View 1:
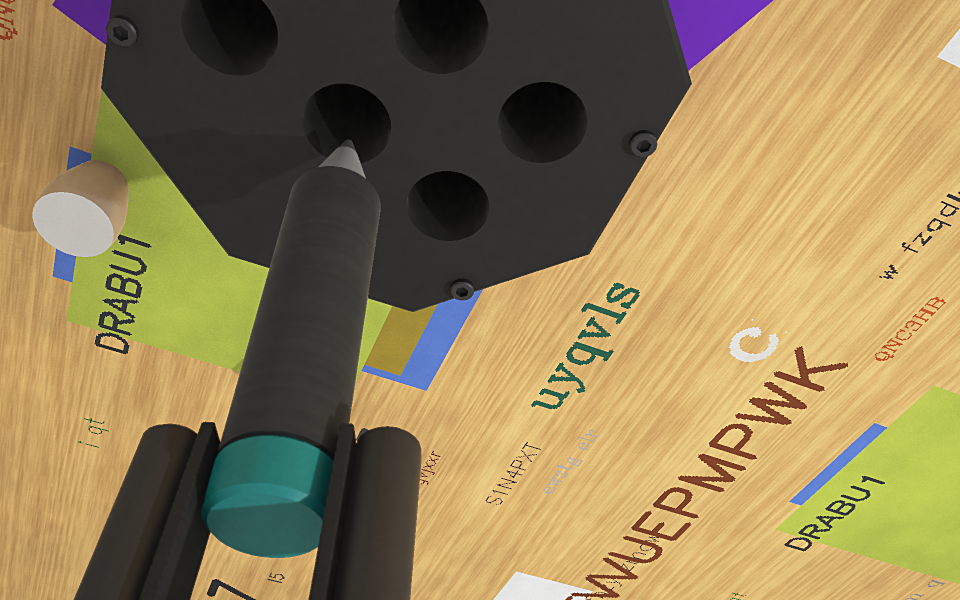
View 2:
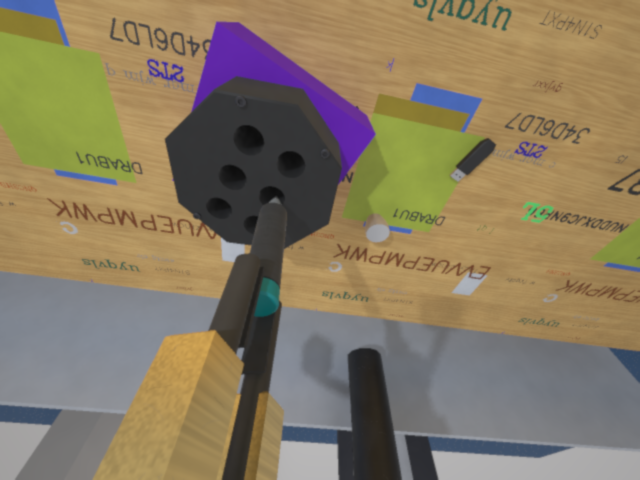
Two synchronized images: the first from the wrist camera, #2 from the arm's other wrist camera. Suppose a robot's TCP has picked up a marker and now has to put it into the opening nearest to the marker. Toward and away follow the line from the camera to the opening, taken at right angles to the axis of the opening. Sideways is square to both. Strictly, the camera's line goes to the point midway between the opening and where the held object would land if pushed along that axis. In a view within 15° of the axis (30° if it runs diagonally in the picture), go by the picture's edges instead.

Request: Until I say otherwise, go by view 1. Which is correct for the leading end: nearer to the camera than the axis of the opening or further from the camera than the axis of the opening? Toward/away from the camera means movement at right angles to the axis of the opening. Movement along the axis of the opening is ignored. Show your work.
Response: View 1: leading end at (348, 143), opening at (346, 125)
View 2: leading end at (276, 197), opening at (271, 197)
Let g be the gap along the axis, d the offset away from view 1's camera, and s the offset to the right in view 1
s ≈ 1.4 mm
In view 1 it looks 3.7 mm out along the axis: 0.49 g + 0.87 d - 0.01 s = 3.7
In view 2 it looks -1.2 mm out along the axis: 0.54 g - 0.21 d - 0.82 s = -1.2
Solving: g = 1.3 mm, d = 3.5 mm
Final answer: Further
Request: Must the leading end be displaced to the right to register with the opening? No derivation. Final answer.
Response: No
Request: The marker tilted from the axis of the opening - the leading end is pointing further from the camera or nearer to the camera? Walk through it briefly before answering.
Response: If it were straight, the marker would be seen about 30° from end-on
It's seen about 33° from end-on
Its tail end leans 33 - 30 = 3° further from the camera, so its leading end points nearer to the camera
Final answer: Nearer
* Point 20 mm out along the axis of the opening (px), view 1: (333, 171)
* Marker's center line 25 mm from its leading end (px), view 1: (334, 211)
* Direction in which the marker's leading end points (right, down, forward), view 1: [0.01, -0.69, 0.73]
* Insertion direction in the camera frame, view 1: [0.01, -0.64, 0.77]
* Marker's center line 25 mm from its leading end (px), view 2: (273, 216)
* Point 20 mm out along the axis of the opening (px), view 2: (267, 212)
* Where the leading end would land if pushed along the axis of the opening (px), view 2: (276, 196)
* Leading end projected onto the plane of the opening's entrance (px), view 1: (349, 140)
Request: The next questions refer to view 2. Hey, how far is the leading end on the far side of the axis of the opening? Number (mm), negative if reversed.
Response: -2.2
